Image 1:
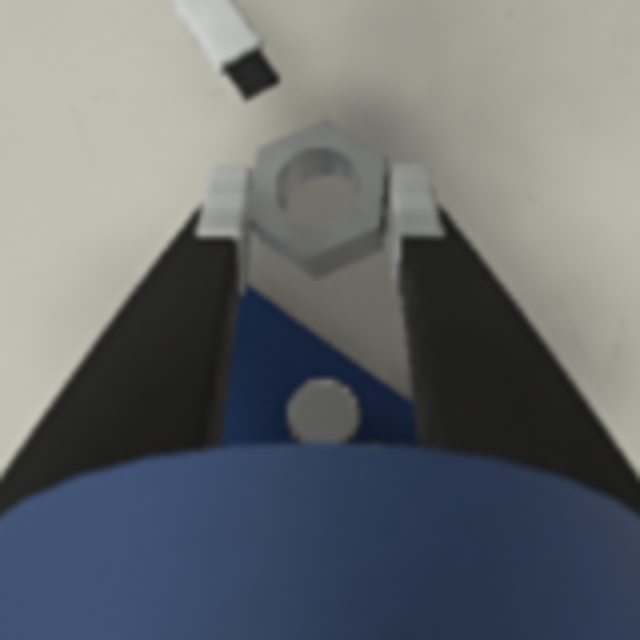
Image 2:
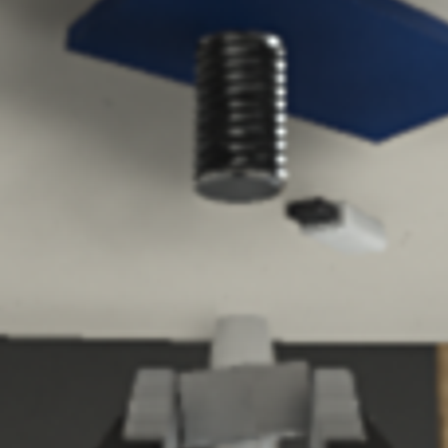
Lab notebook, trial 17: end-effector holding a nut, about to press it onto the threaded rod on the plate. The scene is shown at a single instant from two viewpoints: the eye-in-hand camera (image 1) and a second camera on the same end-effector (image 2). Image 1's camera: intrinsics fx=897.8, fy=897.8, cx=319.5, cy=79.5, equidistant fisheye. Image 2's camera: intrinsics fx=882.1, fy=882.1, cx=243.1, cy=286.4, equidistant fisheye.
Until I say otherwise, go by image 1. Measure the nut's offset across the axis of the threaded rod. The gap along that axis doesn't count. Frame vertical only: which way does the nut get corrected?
Toward the bottom

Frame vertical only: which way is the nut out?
Toward the top

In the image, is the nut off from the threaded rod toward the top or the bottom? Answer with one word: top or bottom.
top

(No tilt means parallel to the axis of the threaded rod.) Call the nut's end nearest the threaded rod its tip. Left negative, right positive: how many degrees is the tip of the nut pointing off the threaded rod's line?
7°

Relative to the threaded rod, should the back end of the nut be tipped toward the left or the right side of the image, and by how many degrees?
Toward the right side, 7 degrees

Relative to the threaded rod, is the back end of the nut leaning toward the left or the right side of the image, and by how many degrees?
Toward the left side, 7 degrees
